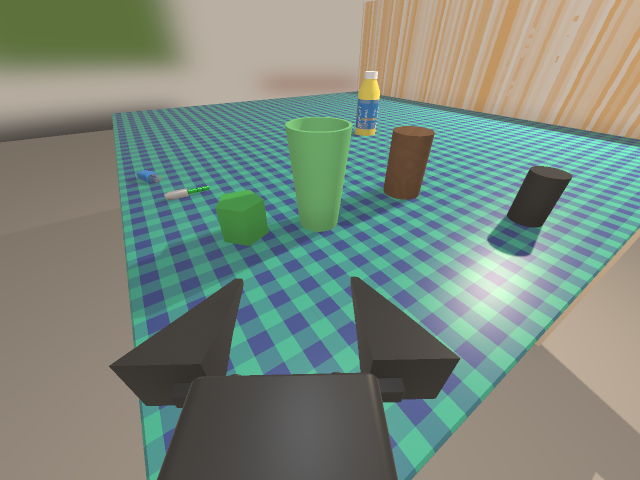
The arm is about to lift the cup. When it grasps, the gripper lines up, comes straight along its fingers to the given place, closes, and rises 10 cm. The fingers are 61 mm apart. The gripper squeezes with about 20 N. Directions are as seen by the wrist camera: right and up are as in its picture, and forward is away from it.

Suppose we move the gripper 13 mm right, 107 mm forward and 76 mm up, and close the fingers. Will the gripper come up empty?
Yes.

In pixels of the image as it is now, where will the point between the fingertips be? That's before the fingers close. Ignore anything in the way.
(320, 185)

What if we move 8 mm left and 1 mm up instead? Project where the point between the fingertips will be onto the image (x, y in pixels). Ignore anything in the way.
(283, 278)

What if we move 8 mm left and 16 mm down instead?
(282, 308)

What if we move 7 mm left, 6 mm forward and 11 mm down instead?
(286, 297)

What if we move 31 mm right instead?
(351, 280)

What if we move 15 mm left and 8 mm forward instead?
(273, 278)

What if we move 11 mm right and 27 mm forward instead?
(316, 273)

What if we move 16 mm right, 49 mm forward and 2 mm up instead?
(323, 267)
